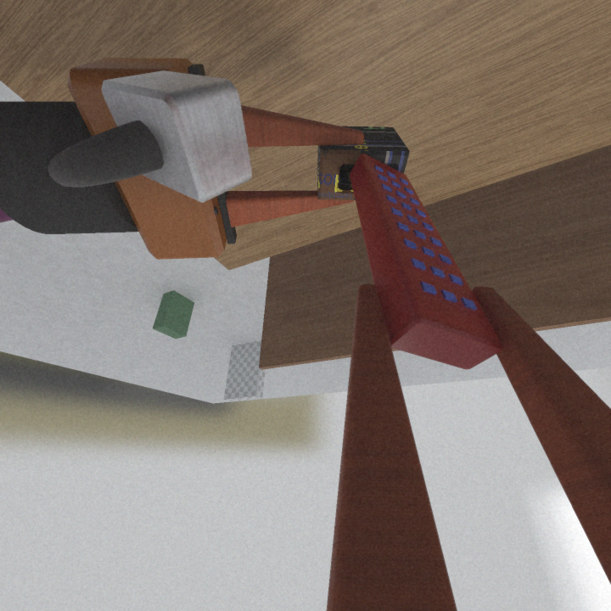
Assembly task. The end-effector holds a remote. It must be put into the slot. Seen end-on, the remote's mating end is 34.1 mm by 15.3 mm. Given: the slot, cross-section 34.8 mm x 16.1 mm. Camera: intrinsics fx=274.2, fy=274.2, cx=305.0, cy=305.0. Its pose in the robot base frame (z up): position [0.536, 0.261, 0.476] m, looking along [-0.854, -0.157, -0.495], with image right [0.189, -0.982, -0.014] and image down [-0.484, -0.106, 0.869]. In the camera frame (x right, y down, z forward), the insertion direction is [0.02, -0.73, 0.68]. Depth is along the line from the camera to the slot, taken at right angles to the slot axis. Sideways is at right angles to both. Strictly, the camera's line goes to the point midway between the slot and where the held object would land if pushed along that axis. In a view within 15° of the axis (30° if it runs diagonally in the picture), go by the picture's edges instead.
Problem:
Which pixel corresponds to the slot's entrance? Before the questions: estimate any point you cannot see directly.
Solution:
[366, 179]

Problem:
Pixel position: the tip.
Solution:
[378, 175]

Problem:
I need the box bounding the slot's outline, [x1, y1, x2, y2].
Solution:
[337, 165, 397, 192]

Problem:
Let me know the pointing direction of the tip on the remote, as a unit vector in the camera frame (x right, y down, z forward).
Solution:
[0.02, -0.73, 0.68]

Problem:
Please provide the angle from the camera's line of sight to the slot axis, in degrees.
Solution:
24.5

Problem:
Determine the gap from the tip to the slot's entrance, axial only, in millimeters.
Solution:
1.3

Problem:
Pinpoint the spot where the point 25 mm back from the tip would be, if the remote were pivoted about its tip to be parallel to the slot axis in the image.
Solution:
[385, 194]

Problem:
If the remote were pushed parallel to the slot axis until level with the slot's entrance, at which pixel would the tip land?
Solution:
[377, 175]

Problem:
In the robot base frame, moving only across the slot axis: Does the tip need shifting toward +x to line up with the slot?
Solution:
no

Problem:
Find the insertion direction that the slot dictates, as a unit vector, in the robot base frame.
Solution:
[-0.22, -0.05, -0.97]

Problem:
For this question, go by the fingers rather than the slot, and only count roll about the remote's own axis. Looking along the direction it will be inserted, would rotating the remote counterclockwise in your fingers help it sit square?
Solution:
Yes

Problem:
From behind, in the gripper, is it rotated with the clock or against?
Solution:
with

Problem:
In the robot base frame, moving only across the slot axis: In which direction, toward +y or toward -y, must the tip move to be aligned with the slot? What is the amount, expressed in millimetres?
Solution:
6.2 mm +y

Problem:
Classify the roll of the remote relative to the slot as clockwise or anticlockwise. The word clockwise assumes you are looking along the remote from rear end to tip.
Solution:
clockwise

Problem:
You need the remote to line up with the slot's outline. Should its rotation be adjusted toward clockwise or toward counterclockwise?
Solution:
It should be adjusted toward counterclockwise.
